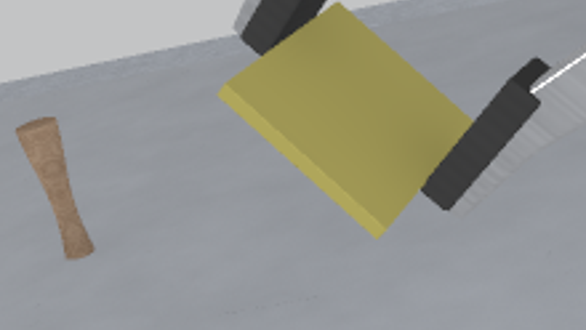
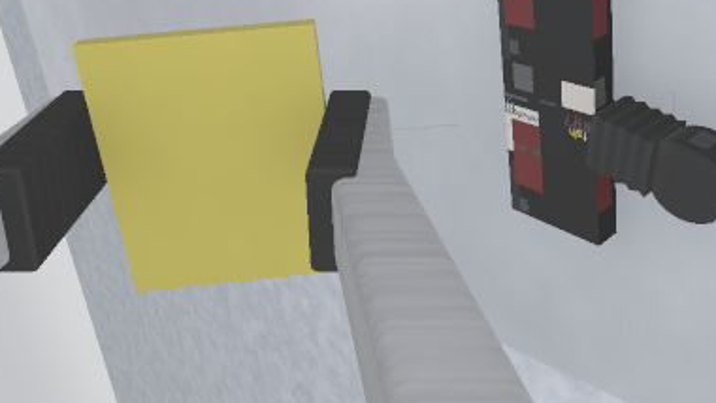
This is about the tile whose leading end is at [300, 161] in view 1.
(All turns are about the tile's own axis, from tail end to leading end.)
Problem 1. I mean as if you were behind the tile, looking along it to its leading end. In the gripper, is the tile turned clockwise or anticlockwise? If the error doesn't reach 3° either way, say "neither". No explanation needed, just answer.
anticlockwise

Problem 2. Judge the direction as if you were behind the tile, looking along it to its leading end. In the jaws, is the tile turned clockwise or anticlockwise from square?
anticlockwise

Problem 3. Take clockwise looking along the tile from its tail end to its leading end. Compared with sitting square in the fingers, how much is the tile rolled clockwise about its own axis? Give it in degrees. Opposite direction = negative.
-4

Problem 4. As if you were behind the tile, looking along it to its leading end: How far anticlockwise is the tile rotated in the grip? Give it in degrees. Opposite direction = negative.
4
